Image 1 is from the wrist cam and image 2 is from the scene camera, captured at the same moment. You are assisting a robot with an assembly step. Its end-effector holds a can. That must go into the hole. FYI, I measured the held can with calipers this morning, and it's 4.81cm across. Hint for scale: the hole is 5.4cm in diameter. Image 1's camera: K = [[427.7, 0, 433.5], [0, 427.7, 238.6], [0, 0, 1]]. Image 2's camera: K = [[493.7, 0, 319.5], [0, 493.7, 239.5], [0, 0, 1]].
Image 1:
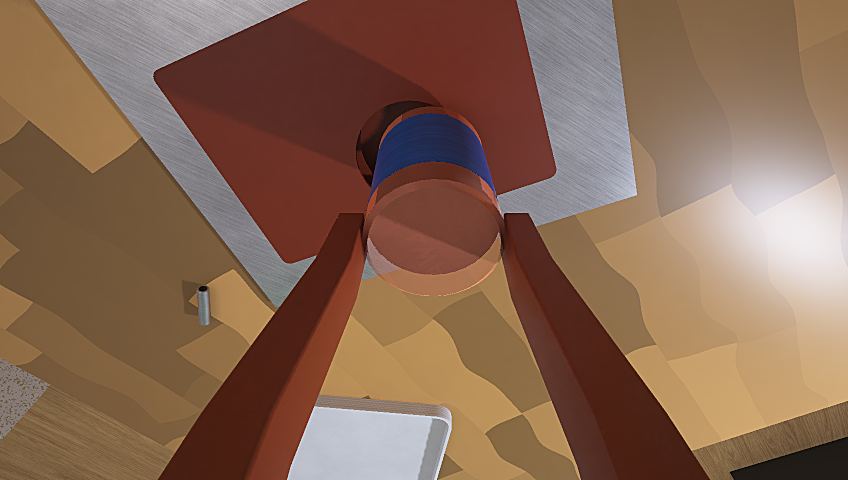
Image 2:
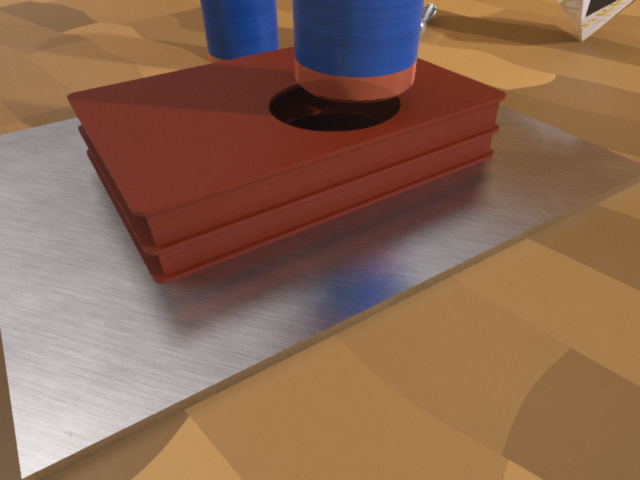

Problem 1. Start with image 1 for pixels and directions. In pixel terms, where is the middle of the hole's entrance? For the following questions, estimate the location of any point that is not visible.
(411, 157)
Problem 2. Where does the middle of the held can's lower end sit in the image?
(430, 156)
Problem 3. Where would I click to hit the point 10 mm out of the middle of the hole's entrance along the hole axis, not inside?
(410, 165)
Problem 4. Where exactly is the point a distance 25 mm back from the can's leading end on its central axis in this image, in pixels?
(431, 181)
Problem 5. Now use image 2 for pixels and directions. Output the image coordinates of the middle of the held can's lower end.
(354, 80)
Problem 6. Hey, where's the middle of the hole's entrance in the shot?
(334, 102)
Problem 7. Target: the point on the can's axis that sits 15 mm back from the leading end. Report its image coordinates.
(356, 42)
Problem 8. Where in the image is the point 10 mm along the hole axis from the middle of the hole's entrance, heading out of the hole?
(334, 78)
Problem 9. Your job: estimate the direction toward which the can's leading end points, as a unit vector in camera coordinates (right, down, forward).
[0.00, 0.77, 0.64]
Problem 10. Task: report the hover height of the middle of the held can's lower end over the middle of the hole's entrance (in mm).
7.3 mm
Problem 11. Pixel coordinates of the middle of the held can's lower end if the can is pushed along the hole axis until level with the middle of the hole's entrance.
(354, 97)
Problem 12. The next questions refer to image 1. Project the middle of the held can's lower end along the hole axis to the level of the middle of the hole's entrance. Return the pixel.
(430, 150)
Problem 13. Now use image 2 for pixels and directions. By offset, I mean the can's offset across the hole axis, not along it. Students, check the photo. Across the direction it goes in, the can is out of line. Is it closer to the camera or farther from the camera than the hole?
Farther
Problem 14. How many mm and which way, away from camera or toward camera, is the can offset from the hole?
5.4 mm away from the camera.
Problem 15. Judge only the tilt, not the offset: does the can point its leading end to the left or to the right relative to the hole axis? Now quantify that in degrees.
left, 1°
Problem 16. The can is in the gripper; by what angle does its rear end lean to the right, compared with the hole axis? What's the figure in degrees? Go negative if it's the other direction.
1
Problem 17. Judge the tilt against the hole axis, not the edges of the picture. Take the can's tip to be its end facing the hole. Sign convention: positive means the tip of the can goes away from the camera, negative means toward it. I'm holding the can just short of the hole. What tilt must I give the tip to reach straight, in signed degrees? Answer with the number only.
-2
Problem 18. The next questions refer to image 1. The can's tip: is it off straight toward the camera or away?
Toward, by 2°.
